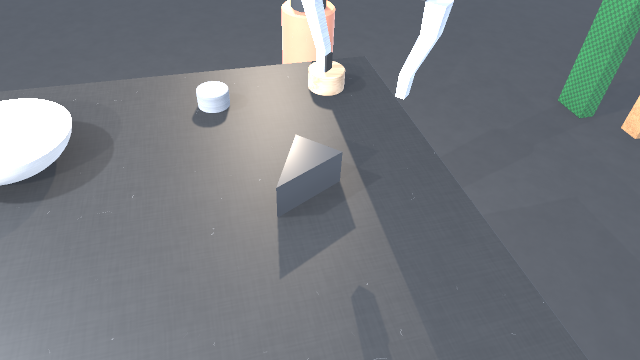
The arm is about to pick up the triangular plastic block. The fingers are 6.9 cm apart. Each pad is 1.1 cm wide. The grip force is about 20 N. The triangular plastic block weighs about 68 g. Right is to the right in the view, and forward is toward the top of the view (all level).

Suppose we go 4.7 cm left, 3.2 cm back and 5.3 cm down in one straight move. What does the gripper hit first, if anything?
Nothing
